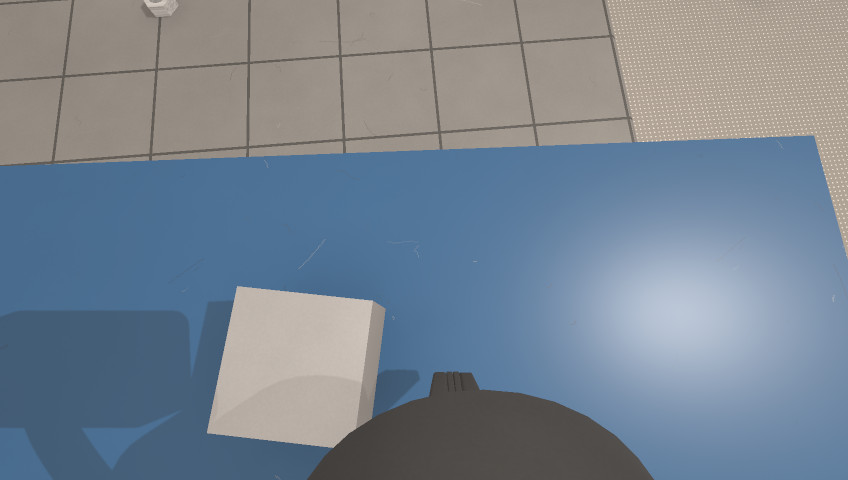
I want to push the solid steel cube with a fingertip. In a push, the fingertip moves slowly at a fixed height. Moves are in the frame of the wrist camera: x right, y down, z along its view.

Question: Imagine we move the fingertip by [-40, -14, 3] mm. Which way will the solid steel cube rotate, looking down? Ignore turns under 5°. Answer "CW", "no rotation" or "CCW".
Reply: CCW

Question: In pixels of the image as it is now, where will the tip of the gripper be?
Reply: [341, 334]

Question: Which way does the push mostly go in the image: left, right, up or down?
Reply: left
